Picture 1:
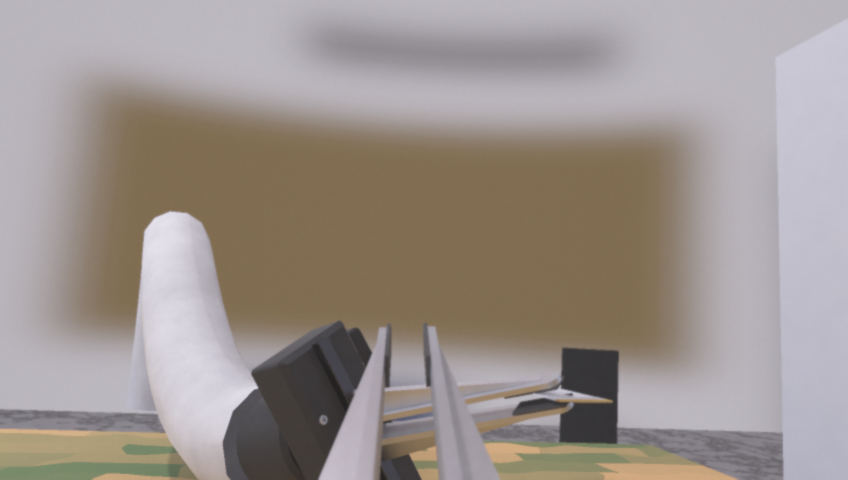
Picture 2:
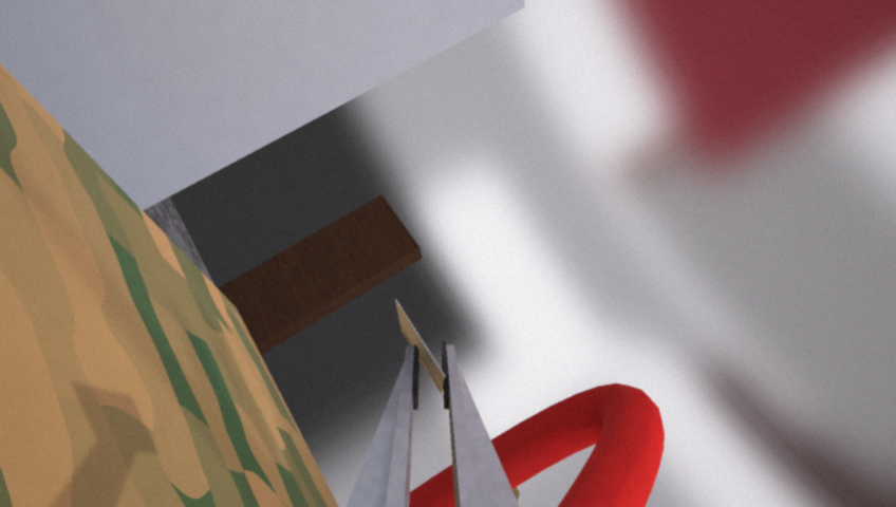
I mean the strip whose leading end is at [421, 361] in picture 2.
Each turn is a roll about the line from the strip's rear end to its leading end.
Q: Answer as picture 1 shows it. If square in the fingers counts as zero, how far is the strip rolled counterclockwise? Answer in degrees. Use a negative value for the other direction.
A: -32
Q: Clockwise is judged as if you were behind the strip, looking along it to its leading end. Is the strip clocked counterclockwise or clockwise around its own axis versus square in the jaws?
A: counterclockwise
